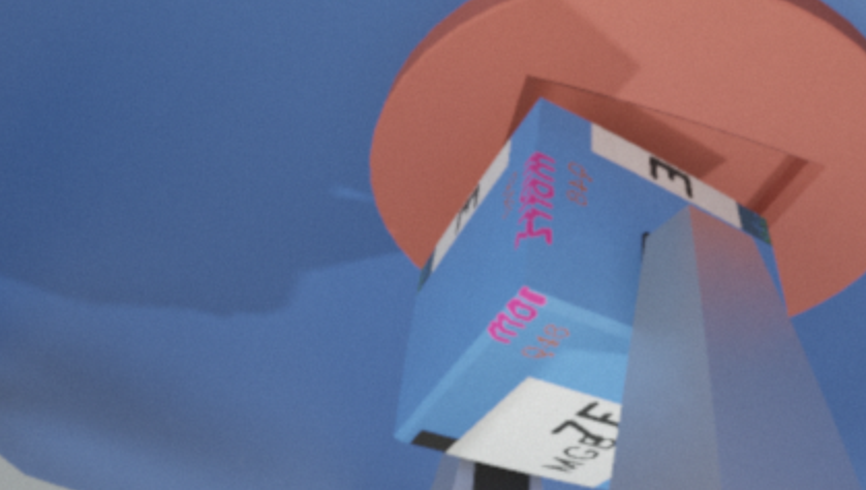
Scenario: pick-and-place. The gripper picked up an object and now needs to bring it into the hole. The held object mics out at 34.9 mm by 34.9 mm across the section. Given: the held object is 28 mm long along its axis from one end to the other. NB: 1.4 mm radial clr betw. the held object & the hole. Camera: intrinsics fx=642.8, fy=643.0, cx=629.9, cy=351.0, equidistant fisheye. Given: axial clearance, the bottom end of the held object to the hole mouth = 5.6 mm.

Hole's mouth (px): (629, 215)
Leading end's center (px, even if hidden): (586, 237)
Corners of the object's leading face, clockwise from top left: (543, 101), (756, 215), (616, 331), (429, 262)
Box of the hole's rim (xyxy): [479, 87, 810, 302]
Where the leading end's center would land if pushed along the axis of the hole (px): (588, 206)
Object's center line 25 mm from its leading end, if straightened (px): (578, 407)
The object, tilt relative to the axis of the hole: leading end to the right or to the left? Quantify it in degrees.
Left, 2°
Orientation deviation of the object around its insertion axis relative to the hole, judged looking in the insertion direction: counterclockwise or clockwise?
clockwise
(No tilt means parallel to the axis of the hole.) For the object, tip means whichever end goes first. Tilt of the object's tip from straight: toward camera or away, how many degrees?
Away, 6°
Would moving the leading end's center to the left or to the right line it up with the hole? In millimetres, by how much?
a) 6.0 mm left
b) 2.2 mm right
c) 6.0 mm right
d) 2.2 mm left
c
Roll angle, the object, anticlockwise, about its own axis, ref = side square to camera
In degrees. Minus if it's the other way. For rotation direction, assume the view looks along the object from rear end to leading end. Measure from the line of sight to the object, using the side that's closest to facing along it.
-33
